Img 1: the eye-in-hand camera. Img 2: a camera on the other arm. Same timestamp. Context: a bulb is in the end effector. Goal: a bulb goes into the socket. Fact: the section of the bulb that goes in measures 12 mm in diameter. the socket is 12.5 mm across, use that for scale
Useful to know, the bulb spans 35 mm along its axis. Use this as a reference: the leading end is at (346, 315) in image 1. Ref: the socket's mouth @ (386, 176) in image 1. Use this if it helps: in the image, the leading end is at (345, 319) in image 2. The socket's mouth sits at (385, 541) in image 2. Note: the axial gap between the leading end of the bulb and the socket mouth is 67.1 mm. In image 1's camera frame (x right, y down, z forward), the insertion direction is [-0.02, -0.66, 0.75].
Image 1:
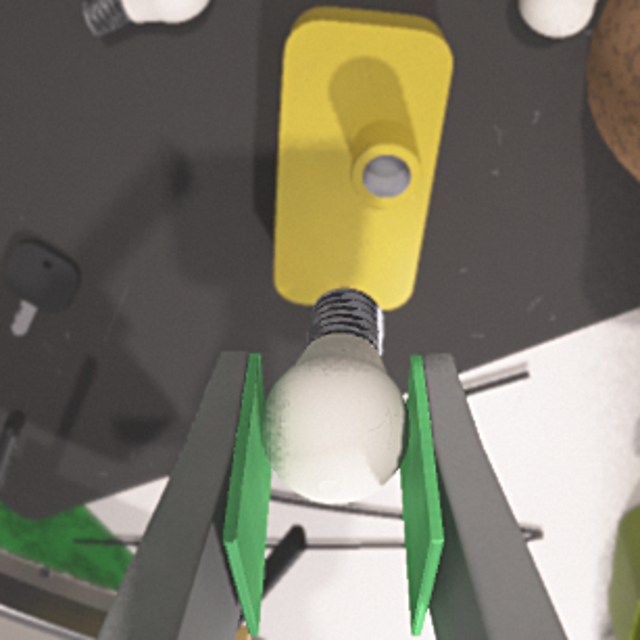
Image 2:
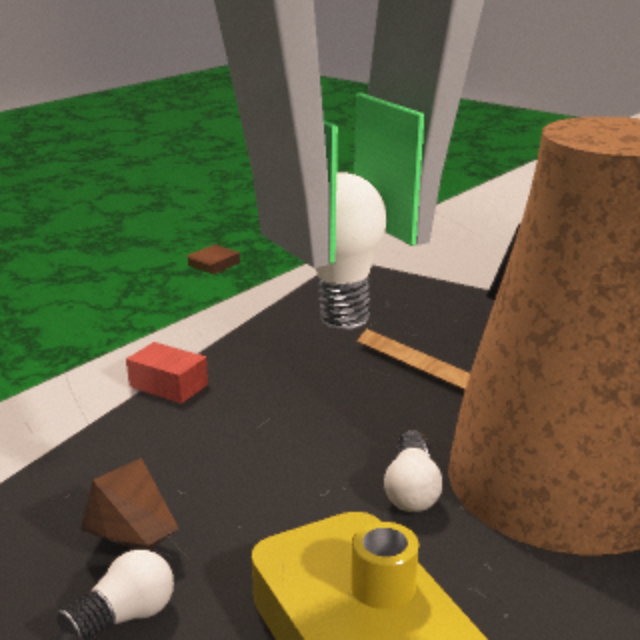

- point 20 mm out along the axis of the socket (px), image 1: (389, 215)
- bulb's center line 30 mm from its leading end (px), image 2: (340, 197)
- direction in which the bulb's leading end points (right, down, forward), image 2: [0.05, 0.85, 0.53]
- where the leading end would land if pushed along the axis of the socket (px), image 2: (342, 537)
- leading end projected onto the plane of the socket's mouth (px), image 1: (351, 148)

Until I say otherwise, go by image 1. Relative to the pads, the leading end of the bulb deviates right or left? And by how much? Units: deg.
right, 4 degrees

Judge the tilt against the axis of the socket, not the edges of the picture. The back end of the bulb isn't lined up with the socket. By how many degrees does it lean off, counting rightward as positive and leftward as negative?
-3°

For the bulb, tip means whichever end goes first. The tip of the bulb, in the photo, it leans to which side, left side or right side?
right

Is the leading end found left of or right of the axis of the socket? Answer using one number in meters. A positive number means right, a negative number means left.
-0.009

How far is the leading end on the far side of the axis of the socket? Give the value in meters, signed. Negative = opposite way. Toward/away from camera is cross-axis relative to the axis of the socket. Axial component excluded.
-0.008

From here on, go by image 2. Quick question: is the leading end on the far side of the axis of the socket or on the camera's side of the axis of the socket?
far side
